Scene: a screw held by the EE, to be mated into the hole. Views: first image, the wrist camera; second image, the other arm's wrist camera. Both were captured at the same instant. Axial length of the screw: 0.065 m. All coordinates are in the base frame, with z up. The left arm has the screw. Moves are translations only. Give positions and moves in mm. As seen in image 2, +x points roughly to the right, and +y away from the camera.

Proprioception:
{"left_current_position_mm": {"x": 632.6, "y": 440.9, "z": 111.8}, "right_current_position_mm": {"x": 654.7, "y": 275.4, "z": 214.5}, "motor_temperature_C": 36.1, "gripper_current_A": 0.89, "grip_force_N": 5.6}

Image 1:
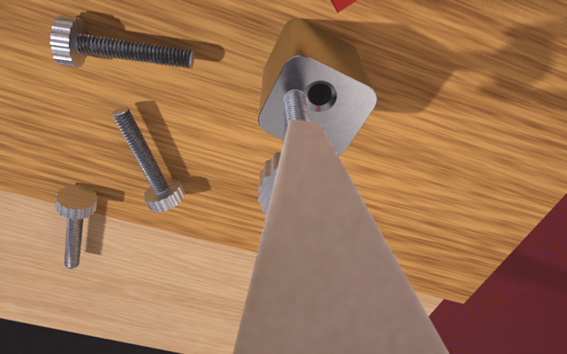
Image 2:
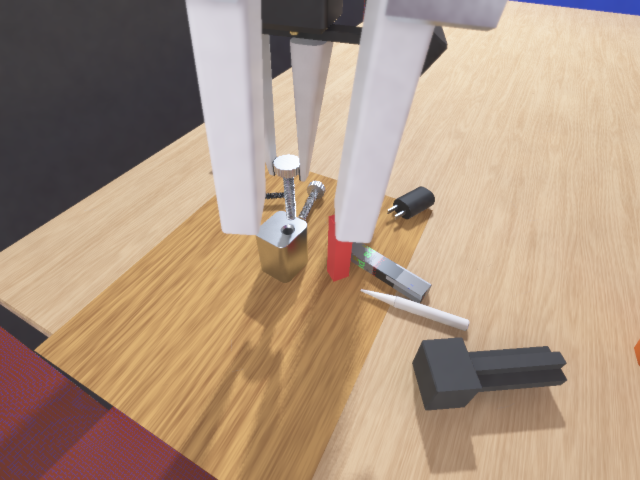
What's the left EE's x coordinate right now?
632.6

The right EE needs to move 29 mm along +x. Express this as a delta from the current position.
{"x": 29.0, "y": 0.0, "z": 0.0}

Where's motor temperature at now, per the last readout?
36.1 C
